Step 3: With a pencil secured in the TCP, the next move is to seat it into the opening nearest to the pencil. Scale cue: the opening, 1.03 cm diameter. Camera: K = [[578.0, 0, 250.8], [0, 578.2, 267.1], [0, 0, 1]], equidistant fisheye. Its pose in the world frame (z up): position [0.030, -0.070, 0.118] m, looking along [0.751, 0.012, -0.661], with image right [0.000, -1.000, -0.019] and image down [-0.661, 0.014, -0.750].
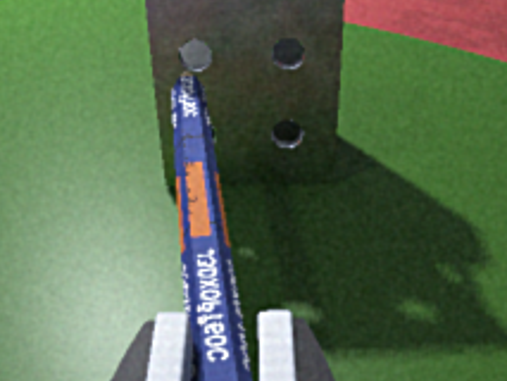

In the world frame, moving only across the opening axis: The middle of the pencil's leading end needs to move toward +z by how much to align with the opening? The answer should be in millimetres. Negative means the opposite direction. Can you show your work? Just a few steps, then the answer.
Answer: Move to the right ≈ 1.5 mm, along [0.00, -0.96, -0.29]
Move further from the camera ≈ -2.2 mm, along [0.00, 0.29, -0.96]
z: 1.5 × -0.29 + -2.2 × -0.96 = 1.7 mm
Final answer: 1.7
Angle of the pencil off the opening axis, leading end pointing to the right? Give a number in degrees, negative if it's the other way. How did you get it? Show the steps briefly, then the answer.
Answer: Leading end at (186, 71)
50 mm back along its center line: (195, 157)
If it were straight, that would be at (166, 150)
The difference has a component of 29.7 px to the right
At about 4.16 px/mm, that's 29.7 / 4.16 = 7.1 mm
Its back end leans asin(7.1 / 50) = 8° that way, so its leading end points to the left
Final answer: -8
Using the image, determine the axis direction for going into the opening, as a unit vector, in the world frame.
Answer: [1.00, 0.00, 0.00]
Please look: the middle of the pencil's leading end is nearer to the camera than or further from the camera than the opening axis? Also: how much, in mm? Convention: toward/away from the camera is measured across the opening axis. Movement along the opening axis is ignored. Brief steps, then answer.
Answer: Leading end at (186, 71), opening at (195, 55)
Gap along the axis ≈ 10.2 mm
Pushed straight in, it lands at (189, 60)
Its miss has a component of 6.2 px further from the camera
Scale that way ≈ 2.81 px/mm
Offset = 6.2 / 2.81 = 2.2 mm
Final answer: Further, 2.2 mm
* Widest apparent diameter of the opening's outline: 32 px
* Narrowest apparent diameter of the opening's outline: 29 px
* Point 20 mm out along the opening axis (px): (189, 78)
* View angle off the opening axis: 21 deg
